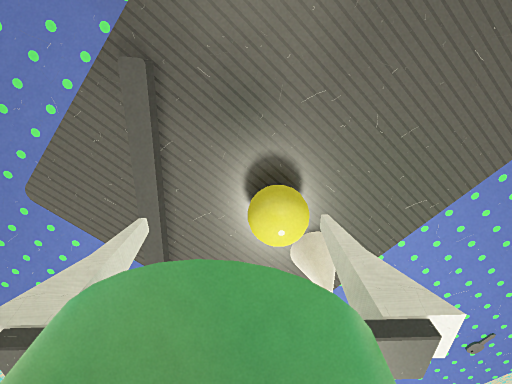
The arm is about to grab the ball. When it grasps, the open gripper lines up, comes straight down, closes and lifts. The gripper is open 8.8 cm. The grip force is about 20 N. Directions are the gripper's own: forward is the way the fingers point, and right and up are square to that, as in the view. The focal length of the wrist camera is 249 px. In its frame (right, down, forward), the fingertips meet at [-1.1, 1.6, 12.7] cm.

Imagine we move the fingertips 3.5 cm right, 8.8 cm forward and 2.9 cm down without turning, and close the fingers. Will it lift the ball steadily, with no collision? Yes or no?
No

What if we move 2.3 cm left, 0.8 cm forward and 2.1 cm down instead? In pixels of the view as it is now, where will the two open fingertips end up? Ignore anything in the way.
[120, 249] and [273, 245]

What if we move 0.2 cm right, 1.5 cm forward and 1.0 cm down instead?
[164, 224] and [316, 221]

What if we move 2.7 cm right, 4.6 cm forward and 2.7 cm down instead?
[216, 220] and [337, 218]
